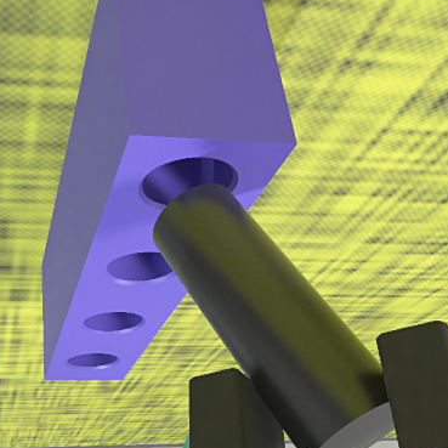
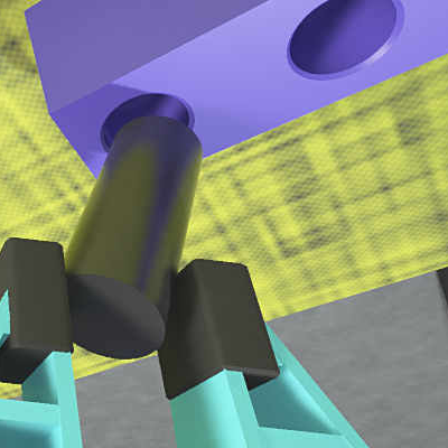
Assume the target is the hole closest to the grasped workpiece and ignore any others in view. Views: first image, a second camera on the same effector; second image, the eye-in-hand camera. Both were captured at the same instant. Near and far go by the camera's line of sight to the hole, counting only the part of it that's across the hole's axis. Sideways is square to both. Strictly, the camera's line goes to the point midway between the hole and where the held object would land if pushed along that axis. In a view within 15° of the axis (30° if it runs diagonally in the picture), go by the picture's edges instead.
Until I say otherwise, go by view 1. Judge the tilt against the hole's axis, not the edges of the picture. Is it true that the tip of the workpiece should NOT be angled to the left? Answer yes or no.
yes
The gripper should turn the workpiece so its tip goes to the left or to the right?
So the tip goes to the right.
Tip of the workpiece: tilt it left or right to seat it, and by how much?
Right by 23°
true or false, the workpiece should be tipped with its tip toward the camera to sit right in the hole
true
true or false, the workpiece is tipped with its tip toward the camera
false
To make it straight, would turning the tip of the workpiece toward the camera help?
Yes
